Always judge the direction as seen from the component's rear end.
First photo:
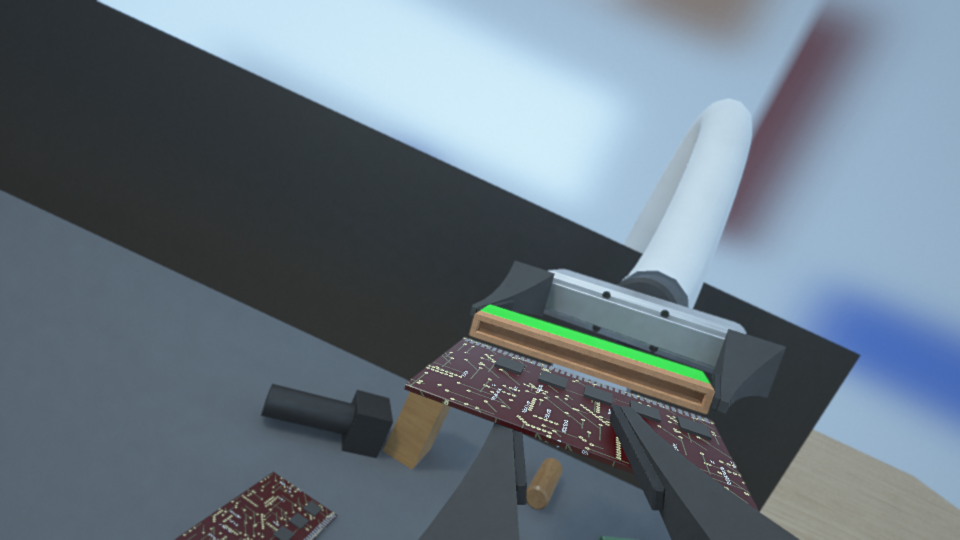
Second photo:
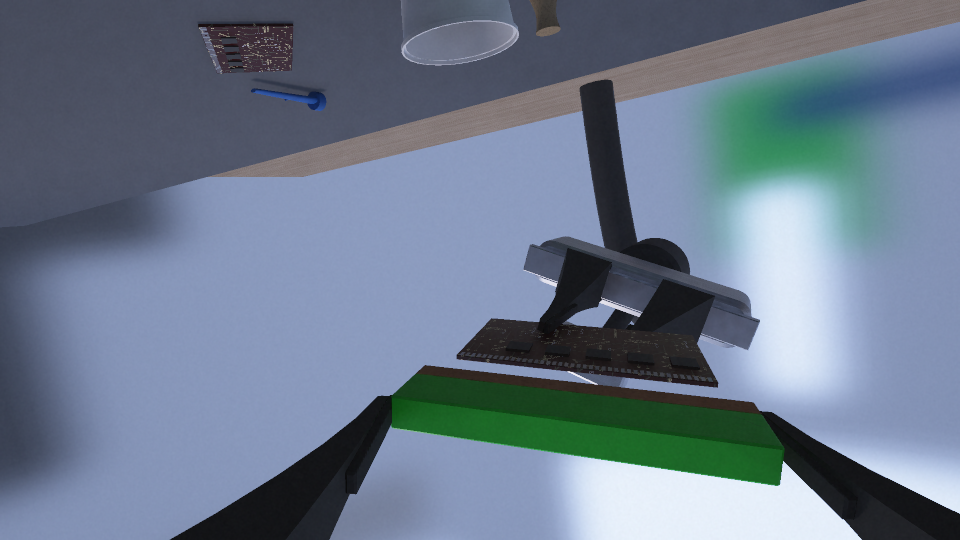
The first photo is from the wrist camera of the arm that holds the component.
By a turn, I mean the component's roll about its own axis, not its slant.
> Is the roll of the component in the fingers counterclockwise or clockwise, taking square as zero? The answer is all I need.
clockwise
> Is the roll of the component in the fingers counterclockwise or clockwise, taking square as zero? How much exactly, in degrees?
clockwise, 14.0°
